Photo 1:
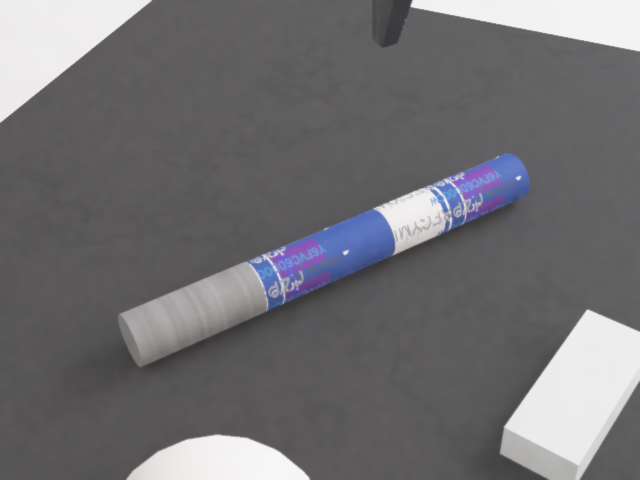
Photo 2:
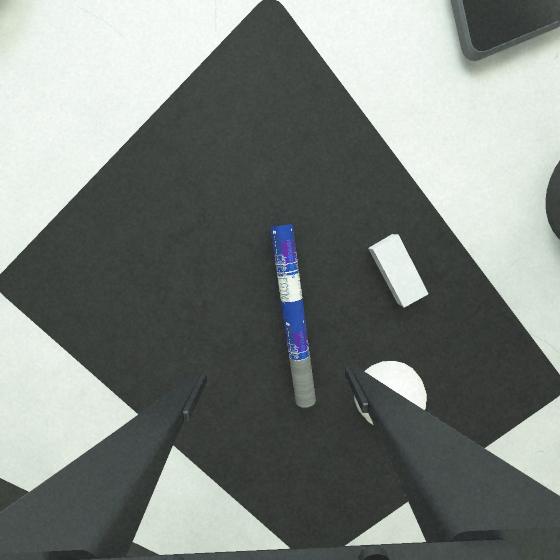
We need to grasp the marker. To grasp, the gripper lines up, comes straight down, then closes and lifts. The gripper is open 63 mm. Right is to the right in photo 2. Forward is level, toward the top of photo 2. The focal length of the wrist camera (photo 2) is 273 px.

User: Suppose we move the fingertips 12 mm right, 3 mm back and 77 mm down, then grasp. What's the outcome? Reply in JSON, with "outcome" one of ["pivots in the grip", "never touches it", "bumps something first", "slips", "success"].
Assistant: {"outcome": "slips"}
